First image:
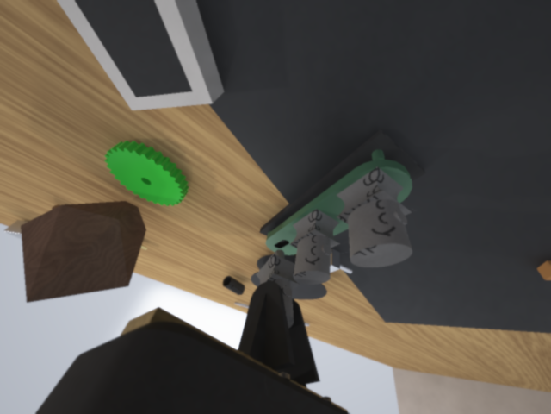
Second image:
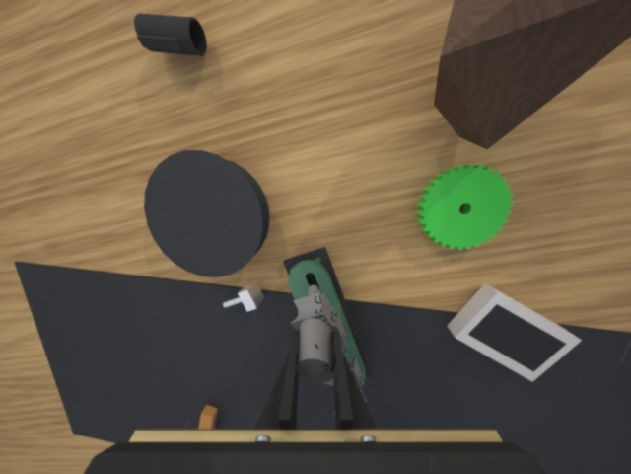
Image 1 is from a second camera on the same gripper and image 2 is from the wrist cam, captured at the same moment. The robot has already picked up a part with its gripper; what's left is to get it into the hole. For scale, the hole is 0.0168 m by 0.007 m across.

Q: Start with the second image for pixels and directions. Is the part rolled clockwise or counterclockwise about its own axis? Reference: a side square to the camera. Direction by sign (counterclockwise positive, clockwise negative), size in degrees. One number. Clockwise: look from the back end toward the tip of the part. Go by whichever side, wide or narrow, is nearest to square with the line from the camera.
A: 23.8
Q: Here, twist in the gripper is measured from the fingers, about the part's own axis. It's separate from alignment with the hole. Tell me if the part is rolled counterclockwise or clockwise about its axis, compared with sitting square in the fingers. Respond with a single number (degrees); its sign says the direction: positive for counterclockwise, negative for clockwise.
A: 23.6
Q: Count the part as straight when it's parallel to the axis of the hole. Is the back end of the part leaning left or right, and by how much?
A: Right, 12.7°
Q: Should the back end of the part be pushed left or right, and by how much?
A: Left, 12.7°
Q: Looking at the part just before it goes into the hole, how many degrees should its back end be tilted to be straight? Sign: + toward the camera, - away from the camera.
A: +15.8°
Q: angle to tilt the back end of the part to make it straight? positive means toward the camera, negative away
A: +15.8°
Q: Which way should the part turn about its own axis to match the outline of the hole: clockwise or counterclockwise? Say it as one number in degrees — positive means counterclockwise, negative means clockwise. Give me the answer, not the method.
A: -1.5
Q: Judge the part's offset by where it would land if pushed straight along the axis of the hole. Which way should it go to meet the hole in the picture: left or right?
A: Left
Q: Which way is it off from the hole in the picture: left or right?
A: Right
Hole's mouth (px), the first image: (281, 244)
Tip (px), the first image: (276, 256)
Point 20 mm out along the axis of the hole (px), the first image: (277, 267)
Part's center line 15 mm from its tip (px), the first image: (276, 272)
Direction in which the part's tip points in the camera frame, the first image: [0.00, -0.55, 0.83]
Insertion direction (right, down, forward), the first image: [0.18, -0.76, 0.62]
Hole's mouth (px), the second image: (312, 283)
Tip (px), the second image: (316, 293)
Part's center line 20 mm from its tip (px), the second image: (316, 319)
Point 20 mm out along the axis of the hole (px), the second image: (307, 296)
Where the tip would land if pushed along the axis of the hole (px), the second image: (319, 284)
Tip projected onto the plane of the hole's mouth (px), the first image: (279, 241)
